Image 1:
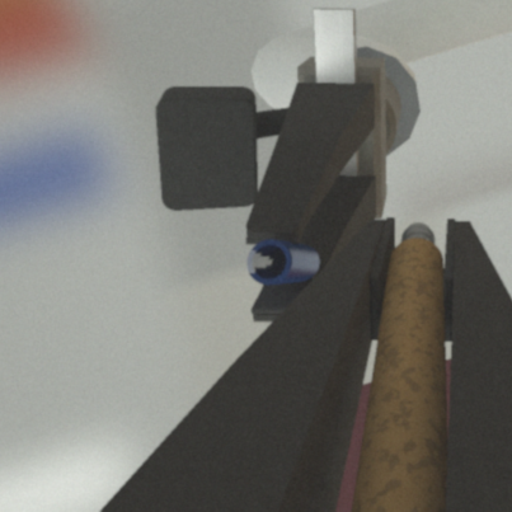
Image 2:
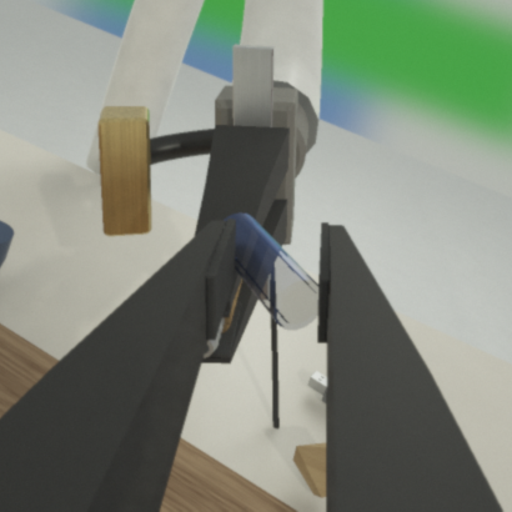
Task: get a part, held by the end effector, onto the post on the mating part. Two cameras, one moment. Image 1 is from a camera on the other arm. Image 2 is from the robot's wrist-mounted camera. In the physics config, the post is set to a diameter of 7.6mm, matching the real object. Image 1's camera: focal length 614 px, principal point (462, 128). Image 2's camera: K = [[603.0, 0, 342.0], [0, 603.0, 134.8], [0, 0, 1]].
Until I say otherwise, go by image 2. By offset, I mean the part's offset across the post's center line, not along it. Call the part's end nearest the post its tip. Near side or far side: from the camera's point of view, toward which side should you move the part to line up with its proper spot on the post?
Far side

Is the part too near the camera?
Yes

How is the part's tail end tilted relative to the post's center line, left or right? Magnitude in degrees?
27 deg right
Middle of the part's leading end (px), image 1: (269, 261)
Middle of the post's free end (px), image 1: (418, 234)
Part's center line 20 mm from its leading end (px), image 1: (289, 262)
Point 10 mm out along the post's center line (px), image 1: (419, 216)
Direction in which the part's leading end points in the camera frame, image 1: [0.04, -0.22, -0.97]
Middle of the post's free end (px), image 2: (202, 348)
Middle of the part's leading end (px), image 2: (236, 233)
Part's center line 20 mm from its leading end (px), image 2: (269, 270)
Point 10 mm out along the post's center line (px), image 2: (194, 373)
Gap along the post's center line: 4.6 mm
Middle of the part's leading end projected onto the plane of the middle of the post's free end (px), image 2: (239, 225)
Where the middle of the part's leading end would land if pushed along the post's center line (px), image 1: (264, 271)

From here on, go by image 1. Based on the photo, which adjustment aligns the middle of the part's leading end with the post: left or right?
Right

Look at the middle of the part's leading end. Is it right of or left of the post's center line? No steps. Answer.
Left
